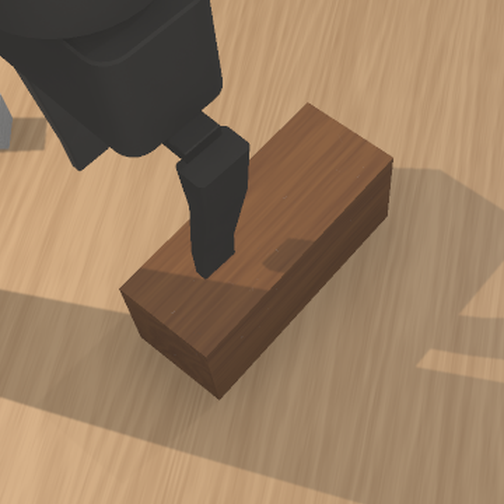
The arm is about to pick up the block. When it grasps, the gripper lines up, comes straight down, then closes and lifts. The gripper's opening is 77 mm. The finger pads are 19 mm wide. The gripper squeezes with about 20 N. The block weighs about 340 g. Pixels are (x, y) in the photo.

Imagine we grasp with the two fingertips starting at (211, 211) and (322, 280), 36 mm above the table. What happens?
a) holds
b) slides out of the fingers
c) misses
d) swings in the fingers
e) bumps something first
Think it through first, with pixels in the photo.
Way in: clear.
The fingers overlap it by 25 mm from their tips.
Width at the pads: 61 mm
Once gripped, the pads press on it head-on.
Weight: about 340 g
Center of mass: (264, 249), 2 mm horizontally from the middle of where it's gripped
The pads can hold that.
Answer: a
